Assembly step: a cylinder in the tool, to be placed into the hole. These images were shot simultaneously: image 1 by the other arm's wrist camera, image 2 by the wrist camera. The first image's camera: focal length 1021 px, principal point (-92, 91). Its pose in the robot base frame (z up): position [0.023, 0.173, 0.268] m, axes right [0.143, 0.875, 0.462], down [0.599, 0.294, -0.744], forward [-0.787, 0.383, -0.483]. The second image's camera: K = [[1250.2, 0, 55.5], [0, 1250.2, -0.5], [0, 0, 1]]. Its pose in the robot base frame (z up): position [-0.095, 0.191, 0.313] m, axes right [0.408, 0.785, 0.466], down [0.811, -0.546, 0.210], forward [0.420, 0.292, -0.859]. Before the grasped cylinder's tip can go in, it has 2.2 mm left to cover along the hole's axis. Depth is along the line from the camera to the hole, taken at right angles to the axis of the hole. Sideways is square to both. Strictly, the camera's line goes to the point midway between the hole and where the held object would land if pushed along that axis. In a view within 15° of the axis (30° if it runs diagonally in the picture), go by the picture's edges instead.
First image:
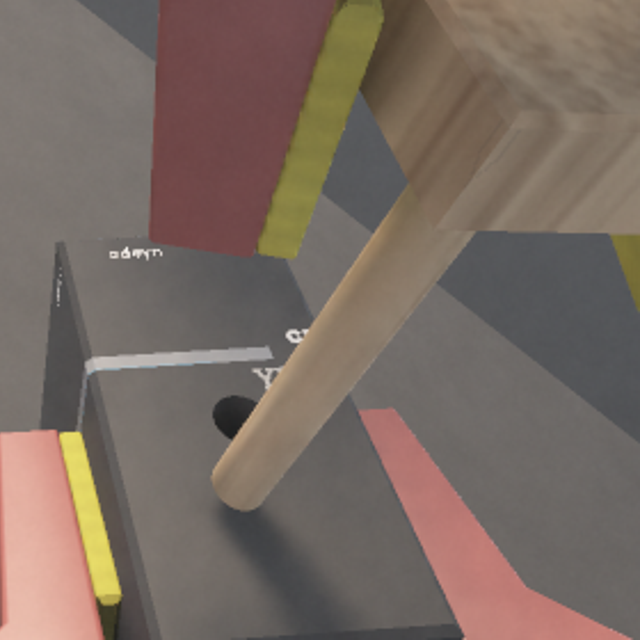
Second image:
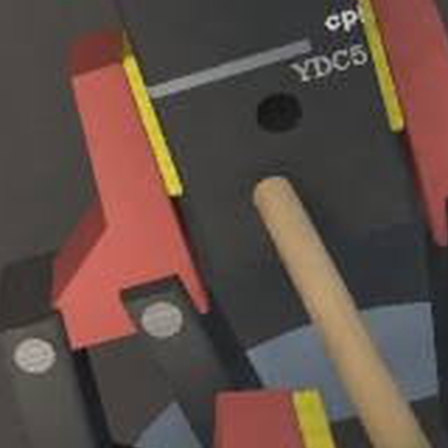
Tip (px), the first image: (237, 486)
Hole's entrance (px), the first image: (241, 419)
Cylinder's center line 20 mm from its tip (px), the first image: (339, 346)
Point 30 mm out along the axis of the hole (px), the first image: (319, 150)
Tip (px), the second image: (271, 191)
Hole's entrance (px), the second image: (279, 113)
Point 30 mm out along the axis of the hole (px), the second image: (348, 315)
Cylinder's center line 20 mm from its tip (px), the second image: (345, 336)
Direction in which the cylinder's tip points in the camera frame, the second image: [-0.18, -0.51, 0.84]
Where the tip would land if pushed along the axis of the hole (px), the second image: (267, 178)
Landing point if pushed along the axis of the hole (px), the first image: (232, 501)
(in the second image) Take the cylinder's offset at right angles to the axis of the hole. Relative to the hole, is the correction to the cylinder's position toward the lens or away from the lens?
Toward the lens
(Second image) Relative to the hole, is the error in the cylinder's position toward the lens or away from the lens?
Away from the lens
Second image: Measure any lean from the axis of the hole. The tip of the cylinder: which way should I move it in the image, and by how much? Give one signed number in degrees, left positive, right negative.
-7°
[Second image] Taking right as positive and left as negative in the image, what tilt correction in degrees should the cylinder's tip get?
7°
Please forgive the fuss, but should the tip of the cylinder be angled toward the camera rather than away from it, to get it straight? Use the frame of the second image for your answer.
No
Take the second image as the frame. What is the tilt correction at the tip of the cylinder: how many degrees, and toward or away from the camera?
7° away from the camera
